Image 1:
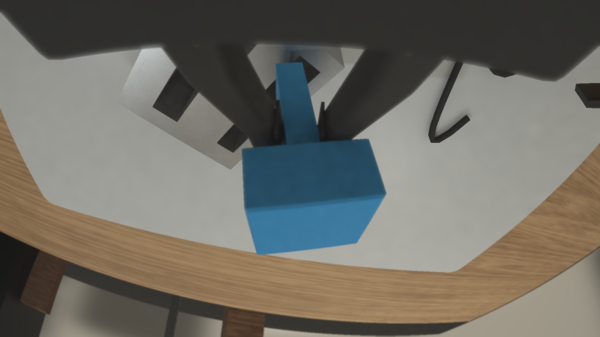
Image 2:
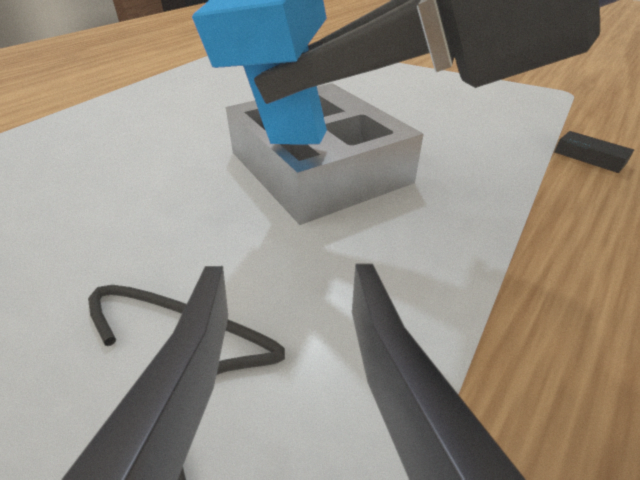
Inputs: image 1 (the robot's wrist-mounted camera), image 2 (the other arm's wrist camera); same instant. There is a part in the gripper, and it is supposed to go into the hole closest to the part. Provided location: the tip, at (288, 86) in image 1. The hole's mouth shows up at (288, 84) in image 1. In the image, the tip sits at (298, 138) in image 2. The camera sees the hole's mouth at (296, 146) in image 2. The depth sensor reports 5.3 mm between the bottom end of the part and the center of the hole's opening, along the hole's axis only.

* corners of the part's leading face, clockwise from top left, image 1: (277, 63), (299, 62), (297, 105), (278, 107)
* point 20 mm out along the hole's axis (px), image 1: (286, 104)
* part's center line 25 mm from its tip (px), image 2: (288, 102)
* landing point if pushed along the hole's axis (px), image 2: (299, 146)
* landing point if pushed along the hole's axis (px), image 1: (288, 81)
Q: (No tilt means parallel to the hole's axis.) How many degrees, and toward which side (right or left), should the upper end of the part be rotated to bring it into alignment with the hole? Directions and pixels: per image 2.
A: 12° to the right
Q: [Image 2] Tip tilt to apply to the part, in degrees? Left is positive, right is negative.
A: +12°
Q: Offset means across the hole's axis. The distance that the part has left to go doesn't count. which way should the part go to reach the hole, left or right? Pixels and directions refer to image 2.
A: left
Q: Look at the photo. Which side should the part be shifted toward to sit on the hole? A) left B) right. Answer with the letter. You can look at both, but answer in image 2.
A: A
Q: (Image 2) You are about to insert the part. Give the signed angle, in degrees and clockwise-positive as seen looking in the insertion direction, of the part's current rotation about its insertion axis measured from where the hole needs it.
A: -40°
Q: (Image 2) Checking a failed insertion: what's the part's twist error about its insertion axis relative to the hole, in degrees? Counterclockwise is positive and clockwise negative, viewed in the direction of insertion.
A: 40°
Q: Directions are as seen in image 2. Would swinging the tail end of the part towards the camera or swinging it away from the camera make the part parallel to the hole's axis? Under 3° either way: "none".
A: away
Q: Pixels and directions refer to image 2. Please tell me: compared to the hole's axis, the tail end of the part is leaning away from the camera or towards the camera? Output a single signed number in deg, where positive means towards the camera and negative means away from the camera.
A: 5
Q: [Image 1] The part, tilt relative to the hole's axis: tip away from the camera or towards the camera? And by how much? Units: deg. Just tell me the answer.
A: 9° towards
